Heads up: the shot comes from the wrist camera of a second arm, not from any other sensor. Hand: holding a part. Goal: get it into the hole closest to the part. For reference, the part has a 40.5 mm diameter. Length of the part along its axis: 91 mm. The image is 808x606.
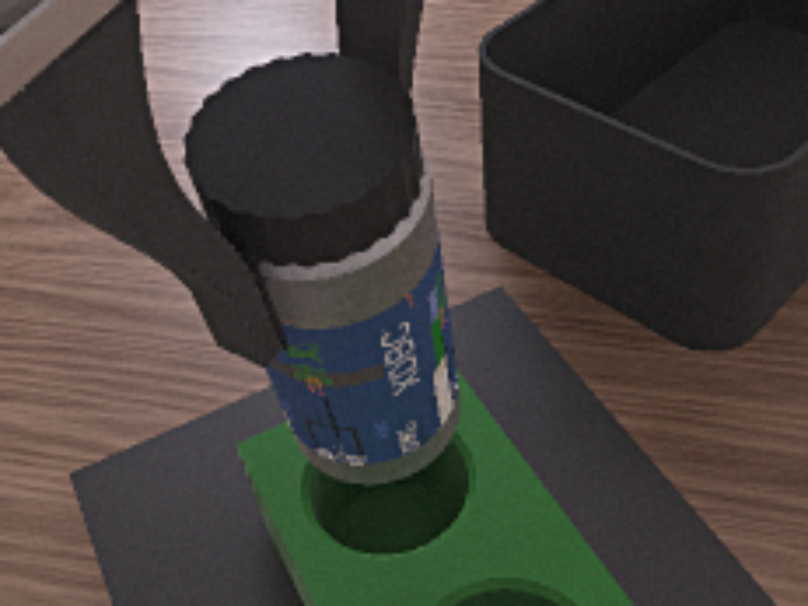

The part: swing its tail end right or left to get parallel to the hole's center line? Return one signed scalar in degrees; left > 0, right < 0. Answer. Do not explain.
-3

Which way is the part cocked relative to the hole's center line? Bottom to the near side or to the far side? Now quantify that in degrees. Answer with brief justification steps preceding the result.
If it were straight, the part would be seen about 39° from end-on
It's seen about 31° from end-on
Its tail end leans 39 - 31 = 8° to the near side, so its bottom points to the far side
Answer: 8° to the far side

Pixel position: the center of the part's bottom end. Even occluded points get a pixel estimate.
(377, 411)

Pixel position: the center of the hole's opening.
(388, 479)

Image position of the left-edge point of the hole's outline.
(308, 494)

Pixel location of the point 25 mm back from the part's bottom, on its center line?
(361, 353)

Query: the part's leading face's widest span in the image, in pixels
153

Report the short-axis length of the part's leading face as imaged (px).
129

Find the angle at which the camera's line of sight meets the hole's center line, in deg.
35

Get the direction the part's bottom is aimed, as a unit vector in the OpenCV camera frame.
[0.07, 0.58, 0.81]

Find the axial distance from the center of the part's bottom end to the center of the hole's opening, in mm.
28.4

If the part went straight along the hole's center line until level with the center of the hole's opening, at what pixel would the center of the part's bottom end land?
(389, 478)
